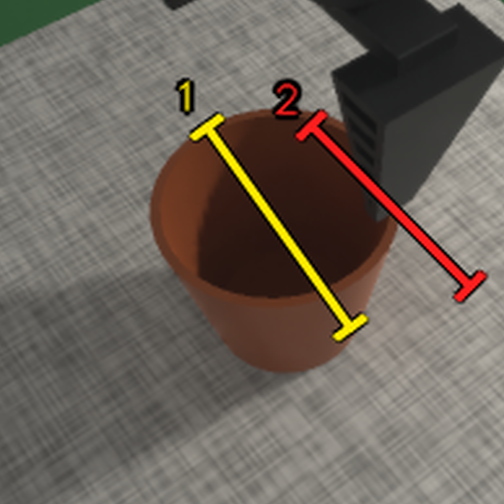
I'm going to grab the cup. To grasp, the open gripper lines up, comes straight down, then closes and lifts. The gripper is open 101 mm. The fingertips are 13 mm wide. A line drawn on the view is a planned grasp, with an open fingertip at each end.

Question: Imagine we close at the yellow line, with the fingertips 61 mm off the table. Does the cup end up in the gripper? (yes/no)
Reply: yes
